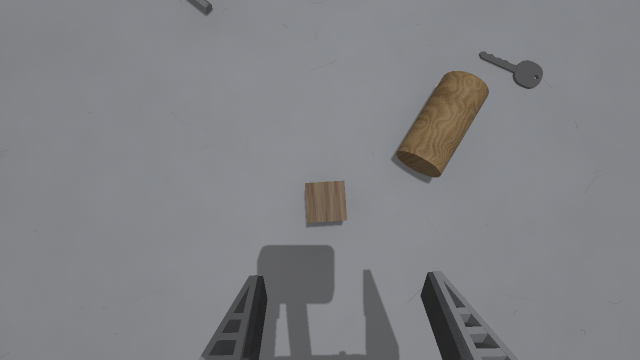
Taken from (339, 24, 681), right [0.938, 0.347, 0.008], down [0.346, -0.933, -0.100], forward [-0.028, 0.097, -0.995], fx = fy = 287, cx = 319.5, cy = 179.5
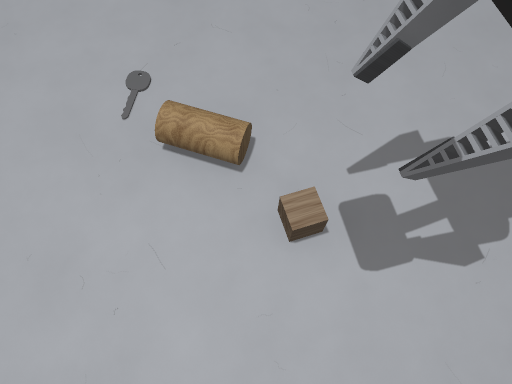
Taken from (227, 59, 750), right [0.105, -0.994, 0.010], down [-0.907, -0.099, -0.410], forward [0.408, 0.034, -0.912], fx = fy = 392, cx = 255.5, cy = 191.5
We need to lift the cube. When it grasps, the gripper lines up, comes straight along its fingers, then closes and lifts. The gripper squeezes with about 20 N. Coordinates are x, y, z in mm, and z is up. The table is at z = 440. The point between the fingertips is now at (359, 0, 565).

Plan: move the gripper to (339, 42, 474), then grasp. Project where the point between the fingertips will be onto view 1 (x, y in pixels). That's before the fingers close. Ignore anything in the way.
(326, 185)

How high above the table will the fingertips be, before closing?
34 mm

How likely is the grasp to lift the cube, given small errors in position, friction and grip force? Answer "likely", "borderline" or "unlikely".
unlikely
